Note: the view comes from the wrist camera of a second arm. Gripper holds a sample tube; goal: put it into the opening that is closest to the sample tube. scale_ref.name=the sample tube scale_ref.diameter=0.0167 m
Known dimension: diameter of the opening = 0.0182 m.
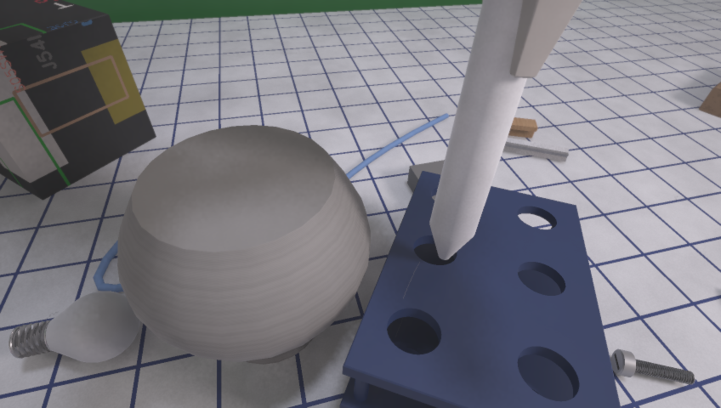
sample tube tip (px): [443, 256]
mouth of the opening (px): [435, 249]
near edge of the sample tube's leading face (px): [442, 259]
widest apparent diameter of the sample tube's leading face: 11 px
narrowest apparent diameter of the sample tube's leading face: 7 px
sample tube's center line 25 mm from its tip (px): [458, 204]
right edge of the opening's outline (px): [456, 255]
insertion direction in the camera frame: [-0.07, 0.81, 0.59]
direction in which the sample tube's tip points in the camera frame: [-0.09, 0.80, 0.59]
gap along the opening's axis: 5.3 mm
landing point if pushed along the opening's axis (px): [441, 265]
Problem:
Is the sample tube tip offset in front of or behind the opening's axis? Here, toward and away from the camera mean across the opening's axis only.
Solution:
in front
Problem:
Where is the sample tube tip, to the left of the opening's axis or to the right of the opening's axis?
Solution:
right
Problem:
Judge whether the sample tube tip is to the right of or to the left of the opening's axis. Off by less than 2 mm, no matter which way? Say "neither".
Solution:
right
